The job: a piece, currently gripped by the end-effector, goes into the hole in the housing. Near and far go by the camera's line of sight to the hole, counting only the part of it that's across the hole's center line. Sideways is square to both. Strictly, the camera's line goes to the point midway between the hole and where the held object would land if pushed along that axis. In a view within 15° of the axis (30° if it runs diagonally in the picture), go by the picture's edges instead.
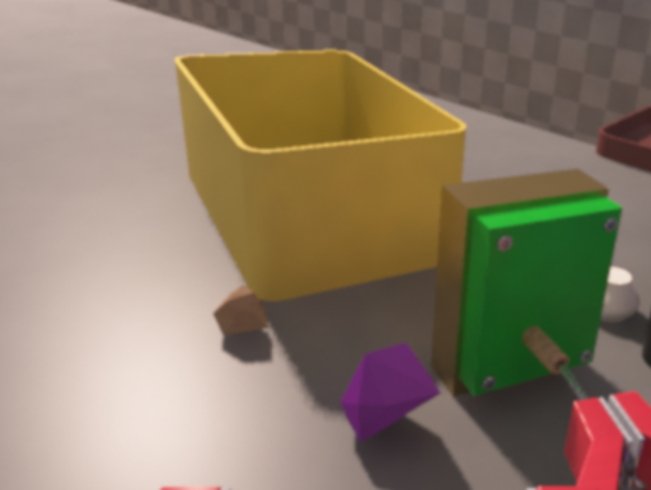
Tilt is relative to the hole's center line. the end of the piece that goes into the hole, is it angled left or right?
right

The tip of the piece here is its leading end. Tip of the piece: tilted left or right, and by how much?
Right by 7°
